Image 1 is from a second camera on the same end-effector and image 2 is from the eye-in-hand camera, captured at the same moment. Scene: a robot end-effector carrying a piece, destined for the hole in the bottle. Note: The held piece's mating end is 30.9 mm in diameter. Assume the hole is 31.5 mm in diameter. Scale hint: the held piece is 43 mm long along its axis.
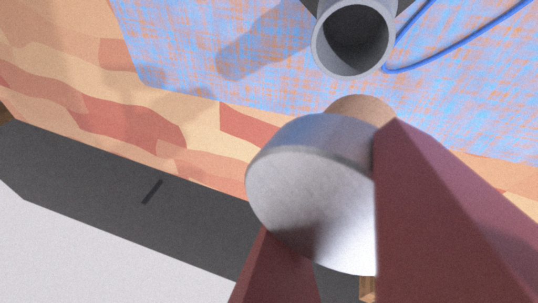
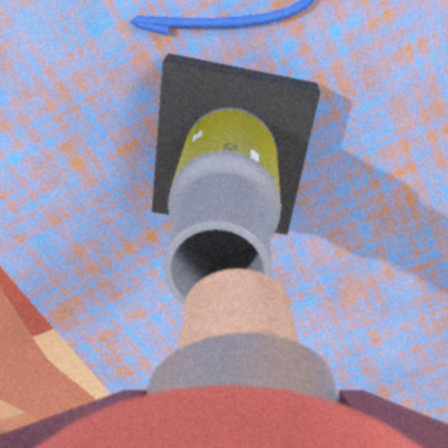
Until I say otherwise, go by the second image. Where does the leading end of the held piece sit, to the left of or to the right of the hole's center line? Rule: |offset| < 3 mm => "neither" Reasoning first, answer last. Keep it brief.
Leading end at (237, 308), hole at (217, 272)
Gap along the axis ≈ 43.7 mm
Pushed straight in, it lands at (241, 234)
Its miss has a component of 20.1 px to the right
Scale that way ≈ 3.03 px/mm
Offset = 20.1 / 3.03 = 6.6 mm
Answer: Right
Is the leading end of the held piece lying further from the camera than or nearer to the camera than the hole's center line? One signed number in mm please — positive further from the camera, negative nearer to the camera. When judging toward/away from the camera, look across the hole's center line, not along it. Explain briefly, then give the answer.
The second image: leading end at (237, 308), hole at (217, 272)
The first image: leading end at (358, 129), hole at (350, 43)
Let g be the gap along the axis, d the offset away from the second image's camera, and s the offset to the right in the second image
s ≈ 6.6 mm
In the second image it looks 8.6 mm out along the axis: 0.49 g + 0.87 d - 0.03 s = 8.6
In the first image it looks 28.1 mm out along the axis: 0.33 g - 0.6 d + 0.73 s = 28.1
Solving: g = 43.9 mm, d = -14.6 mm
Answer: -14.6
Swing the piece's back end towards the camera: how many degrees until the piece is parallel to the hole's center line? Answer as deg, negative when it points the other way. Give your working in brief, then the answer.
If it were straight, the piece would be seen about 33° from end-on
It's seen about 45° from end-on
Its back end leans 45 - 33 = 12° further from the camera, so its leading end points nearer to the camera
Answer: +12
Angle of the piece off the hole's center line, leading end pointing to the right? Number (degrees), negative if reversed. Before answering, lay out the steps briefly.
Leading end at (237, 308)
20 mm back along its center line: (240, 367)
If it were straight, that would be at (234, 354)
The difference has a component of 7.1 px to the right
At about 4.2 px/mm, that's 7.1 / 4.2 = 1.7 mm
Its back end leans asin(1.7 / 20) = 5° that way, so its leading end points to the left
Answer: -5
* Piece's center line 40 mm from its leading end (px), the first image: (320, 210)
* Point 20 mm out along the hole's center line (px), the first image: (347, 62)
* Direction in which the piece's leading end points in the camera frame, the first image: [0.49, -0.58, 0.65]
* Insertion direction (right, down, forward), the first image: [0.29, -0.67, 0.68]
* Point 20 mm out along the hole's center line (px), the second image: (213, 304)
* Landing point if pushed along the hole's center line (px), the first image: (361, 74)
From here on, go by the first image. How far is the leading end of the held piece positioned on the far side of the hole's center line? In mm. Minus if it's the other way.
+15.0
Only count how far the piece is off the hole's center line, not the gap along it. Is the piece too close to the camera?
No.
